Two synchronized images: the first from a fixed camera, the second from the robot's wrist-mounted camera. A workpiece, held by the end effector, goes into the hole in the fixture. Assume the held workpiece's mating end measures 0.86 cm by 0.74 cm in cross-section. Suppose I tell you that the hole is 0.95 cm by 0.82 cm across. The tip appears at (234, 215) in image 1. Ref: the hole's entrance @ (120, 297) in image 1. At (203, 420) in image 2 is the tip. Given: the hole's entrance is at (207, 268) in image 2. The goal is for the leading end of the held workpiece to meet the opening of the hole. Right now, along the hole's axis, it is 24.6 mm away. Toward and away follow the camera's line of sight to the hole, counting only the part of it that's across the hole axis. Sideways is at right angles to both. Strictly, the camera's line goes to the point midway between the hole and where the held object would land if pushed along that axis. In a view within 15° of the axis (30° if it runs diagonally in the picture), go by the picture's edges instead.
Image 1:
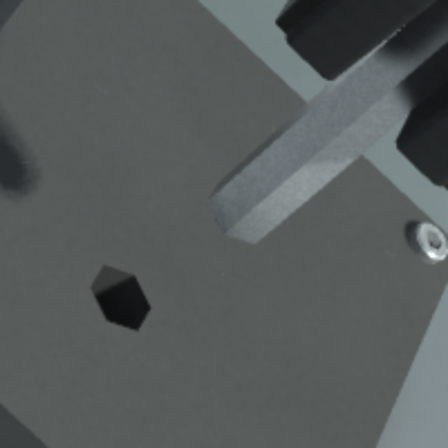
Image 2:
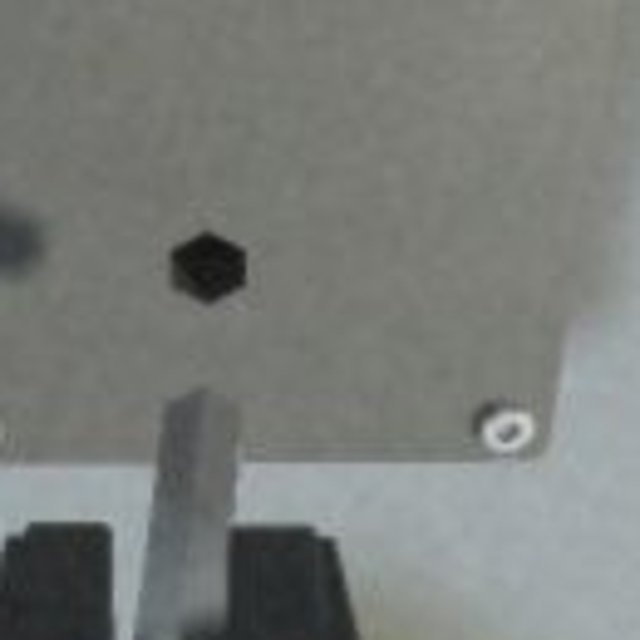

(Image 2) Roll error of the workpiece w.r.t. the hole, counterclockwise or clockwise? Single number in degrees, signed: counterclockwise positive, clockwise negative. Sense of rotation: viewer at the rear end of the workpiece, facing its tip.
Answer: -1

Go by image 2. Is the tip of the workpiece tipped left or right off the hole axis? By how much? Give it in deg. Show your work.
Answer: Tip at (203, 420)
20 mm back along its center line: (190, 555)
If it were straight, that would be at (206, 557)
The difference has a component of 16.2 px left
At about 11.58 px/mm, that's 16.2 / 11.58 = 1.4 mm
Its rear end leans asin(1.4 / 20) = 4° that way, so its tip points right
Answer: Right, 4°
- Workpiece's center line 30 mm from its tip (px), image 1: (398, 72)
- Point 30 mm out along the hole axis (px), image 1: (275, 186)
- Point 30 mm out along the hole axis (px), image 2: (212, 434)
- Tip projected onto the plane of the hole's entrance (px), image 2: (200, 287)
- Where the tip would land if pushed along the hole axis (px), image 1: (109, 305)
